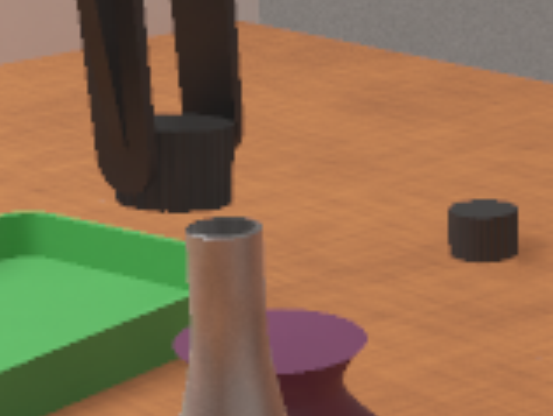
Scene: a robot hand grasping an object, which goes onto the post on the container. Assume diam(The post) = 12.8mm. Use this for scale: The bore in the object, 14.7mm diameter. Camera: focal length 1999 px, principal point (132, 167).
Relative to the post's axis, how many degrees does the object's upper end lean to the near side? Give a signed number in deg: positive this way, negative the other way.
-4
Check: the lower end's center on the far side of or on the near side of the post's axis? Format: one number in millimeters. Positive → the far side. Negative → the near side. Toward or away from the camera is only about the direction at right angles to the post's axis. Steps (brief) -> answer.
Lower end at (174, 200), post at (223, 226)
Gap along the axis ≈ 1.1 mm
Pushed straight on, it lands at (174, 207)
Its miss has a component of 22.0 px to the far side
Scale that way ≈ 1.65 px/mm
Offset = 22.0 / 1.65 = 13.3 mm
=> 13.3
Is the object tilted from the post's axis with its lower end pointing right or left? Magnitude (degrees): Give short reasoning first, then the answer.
Lower end at (174, 200)
10 mm back along its center line: (174, 143)
If it were straight, that would be at (171, 144)
The difference has a component of 3.7 px right
At about 5.88 px/mm, that's 3.7 / 5.88 = 0.6 mm
Its upper end leans asin(0.6 / 10) = 3° that way, so its lower end points left
=> 3° left
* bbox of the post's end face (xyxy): [185, 215, 262, 238]
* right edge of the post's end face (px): (262, 224)
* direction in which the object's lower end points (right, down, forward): [-0.01, 0.98, 0.18]
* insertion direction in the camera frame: [0.06, 0.97, 0.25]
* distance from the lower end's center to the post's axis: 15.6 mm
